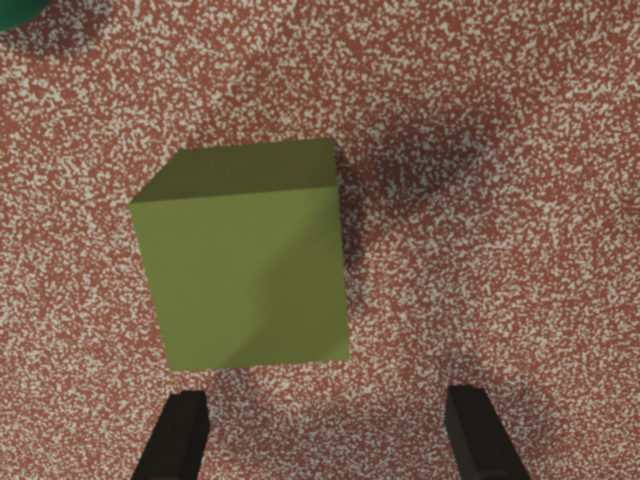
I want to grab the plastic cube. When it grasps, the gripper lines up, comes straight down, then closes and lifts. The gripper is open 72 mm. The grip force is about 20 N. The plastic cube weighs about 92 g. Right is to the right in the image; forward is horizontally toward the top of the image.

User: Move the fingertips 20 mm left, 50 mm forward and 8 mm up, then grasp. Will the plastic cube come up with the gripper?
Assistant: Yes
